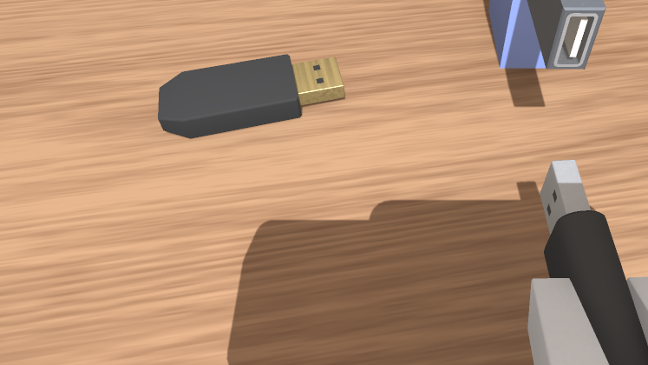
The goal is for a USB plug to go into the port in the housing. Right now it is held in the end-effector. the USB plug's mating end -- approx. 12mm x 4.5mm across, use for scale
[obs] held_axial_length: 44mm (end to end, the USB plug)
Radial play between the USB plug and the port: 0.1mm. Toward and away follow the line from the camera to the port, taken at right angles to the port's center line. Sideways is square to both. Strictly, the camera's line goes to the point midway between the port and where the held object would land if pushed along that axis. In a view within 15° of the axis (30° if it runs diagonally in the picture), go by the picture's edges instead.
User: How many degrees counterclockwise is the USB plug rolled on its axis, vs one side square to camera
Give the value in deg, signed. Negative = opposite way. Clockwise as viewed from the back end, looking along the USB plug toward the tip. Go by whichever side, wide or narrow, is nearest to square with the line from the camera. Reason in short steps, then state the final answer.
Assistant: Across its tip, its midline runs from (545, 177) to (567, 176)
Square to the camera, that would run from (544, 179) to (568, 173)
So it's rolled about 20° clockwise
Answer: -20
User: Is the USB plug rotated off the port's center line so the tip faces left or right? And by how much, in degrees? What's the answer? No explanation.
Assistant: 1° left
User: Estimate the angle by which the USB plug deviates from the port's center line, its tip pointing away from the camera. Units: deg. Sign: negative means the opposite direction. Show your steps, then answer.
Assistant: Tip at (556, 176)
30 mm back along its center line: (601, 336)
If it were straight, that would be at (594, 332)
The difference has a component of 6.7 px farther from the camera
At about 2.39 px/mm, that's 6.7 / 2.39 = 2.8 mm
Its back end leans asin(2.8 / 30) = 5° that way, so its tip points closer to the camera
Answer: -5
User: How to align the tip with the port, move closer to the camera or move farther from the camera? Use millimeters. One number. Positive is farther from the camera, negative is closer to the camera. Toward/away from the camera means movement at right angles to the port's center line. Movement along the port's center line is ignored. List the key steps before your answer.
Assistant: Tip at (556, 176), port at (575, 41)
Gap along the axis ≈ 22.5 mm
Pushed straight in, it lands at (536, 95)
Its miss has a component of 40.6 px farther from the camera
Scale that way ≈ 3.37 px/mm
Offset = 40.6 / 3.37 = 12.0 mm
Answer: -12.0
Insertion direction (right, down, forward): [-0.01, -0.74, 0.68]
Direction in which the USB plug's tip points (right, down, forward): [-0.07, -0.78, 0.62]
